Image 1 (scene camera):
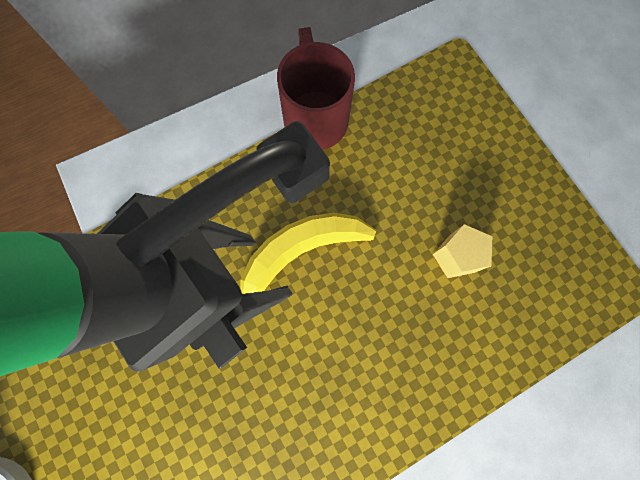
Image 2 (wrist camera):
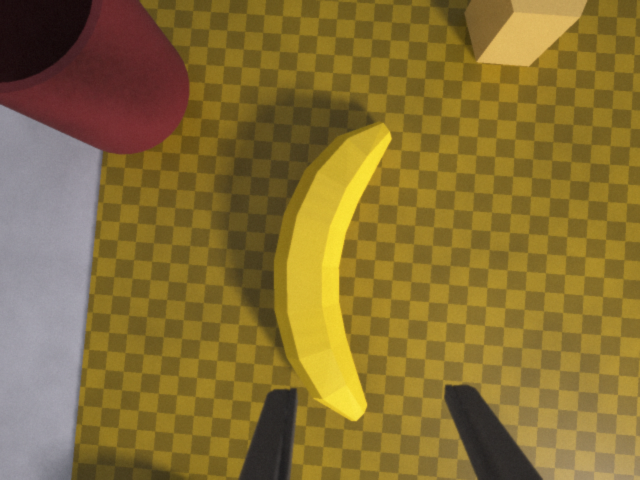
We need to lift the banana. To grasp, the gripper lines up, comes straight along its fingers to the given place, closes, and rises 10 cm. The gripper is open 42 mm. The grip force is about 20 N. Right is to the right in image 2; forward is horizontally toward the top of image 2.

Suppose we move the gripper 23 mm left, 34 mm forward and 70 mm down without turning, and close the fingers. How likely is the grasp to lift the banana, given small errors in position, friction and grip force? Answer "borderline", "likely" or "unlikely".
borderline
